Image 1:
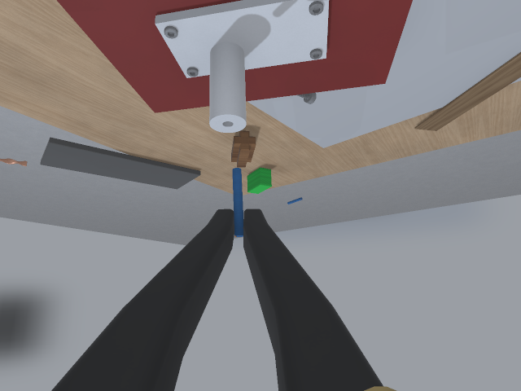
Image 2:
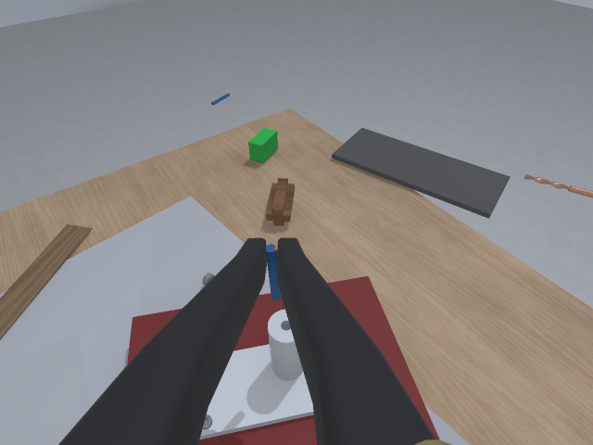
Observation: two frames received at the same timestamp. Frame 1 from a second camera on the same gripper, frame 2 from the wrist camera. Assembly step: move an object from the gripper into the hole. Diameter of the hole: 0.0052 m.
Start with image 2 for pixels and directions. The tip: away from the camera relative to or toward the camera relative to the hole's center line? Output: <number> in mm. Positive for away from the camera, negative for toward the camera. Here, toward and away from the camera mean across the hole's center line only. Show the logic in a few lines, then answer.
Image 2: tip at x=276, y=296, hole at x=286, y=325
Image 1: tip at x=236, y=169, hole at x=227, y=124
Let g be the gap along the axis, d the offset away from image 2's camera, and s the offset to the right in image 2
s ≈ -3.8 mm
In image 2 it looks 12.4 mm out along the axis: 0.51 g + 0.86 d + 0.02 s = 12.4
In image 1 it looks 20.4 mm out along the axis: 0.87 g + 0.49 d + 0.05 s = 20.4
Solving: g = 23.3 mm, d = 0.7 mm
=> 0.7
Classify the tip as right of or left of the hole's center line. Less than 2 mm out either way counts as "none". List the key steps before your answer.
Tip at x=276, y=296, hole at x=286, y=325
Gap along the axis ≈ 23.3 mm
Pushed straight in, it lands at x=278, y=324
Its miss has a component of 8.1 px left
Scale that way ≈ 2.11 px/mm
Offset = 8.1 / 2.11 = 3.8 mm
=> Left
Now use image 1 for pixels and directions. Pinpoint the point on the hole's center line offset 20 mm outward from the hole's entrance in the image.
x=228, y=162
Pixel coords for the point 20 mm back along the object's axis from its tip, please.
x=238, y=211
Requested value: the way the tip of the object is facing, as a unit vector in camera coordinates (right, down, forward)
[-0.05, -0.95, 0.30]
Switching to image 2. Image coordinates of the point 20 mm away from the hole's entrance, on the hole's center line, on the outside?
x=285, y=301
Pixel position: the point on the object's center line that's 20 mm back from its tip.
x=272, y=266
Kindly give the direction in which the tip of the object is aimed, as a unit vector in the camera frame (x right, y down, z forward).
[0.04, 0.72, 0.69]
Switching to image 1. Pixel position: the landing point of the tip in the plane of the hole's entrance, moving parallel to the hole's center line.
x=236, y=124
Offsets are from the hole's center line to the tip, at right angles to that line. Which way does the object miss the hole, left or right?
right
